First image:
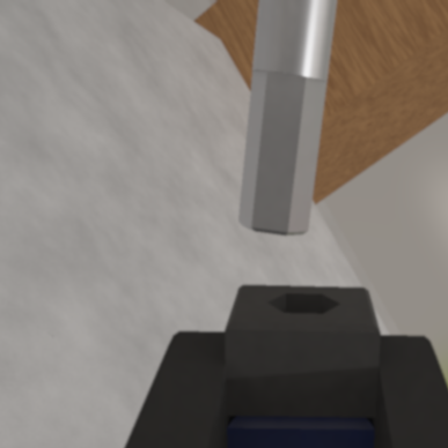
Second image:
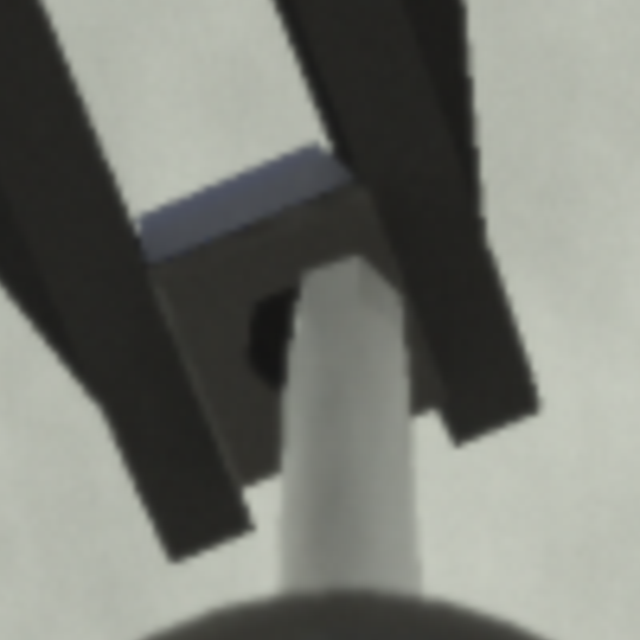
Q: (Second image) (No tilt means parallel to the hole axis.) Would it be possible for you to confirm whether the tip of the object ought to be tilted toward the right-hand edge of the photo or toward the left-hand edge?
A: It ought to be tilted toward the left-hand edge.
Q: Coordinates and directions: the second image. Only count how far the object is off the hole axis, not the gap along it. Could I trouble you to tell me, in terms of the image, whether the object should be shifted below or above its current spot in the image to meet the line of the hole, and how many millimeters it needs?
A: Below, 2 mm
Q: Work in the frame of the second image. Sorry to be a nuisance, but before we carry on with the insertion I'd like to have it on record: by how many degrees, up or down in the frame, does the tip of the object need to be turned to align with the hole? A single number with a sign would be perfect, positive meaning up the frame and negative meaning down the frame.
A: -6.4°
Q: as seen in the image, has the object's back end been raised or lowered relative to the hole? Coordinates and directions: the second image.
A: it's been lowered.
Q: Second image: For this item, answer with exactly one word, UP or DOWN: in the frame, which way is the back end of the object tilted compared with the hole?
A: DOWN
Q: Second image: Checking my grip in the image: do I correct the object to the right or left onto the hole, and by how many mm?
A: Left, 2 mm
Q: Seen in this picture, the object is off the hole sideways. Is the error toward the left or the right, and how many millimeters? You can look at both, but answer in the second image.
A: Toward the right, 2 mm
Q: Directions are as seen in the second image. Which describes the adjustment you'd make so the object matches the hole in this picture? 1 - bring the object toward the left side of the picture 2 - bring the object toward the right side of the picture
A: 1
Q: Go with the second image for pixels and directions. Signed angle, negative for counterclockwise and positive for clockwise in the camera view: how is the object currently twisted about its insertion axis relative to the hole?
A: 4.0°
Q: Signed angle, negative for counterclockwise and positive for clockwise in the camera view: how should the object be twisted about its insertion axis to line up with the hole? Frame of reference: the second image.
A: -4.0°
